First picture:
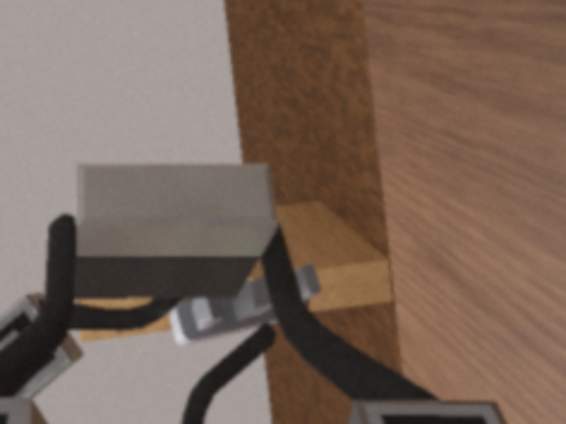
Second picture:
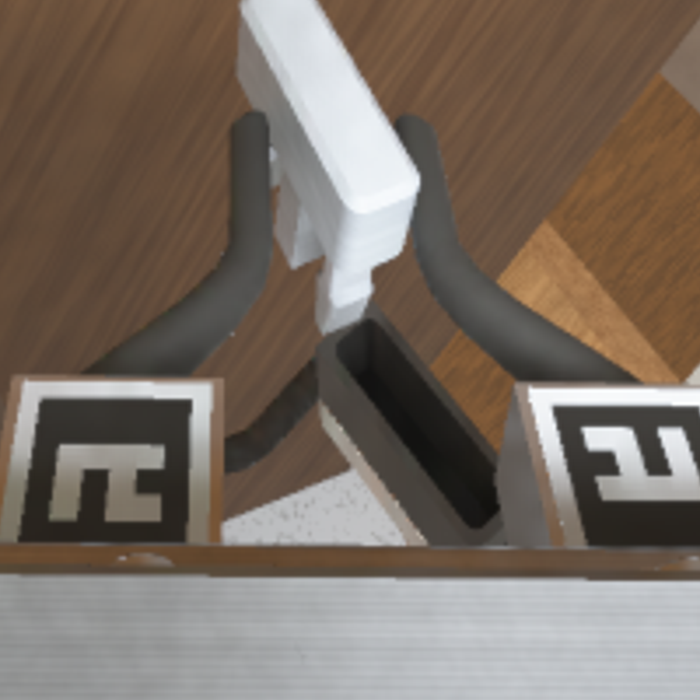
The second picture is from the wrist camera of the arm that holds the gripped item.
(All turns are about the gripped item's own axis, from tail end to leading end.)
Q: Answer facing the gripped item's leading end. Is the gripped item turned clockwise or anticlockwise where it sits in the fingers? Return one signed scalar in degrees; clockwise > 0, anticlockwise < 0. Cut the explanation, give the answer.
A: 24
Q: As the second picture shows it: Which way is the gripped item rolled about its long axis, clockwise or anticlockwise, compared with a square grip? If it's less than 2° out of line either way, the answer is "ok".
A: anticlockwise
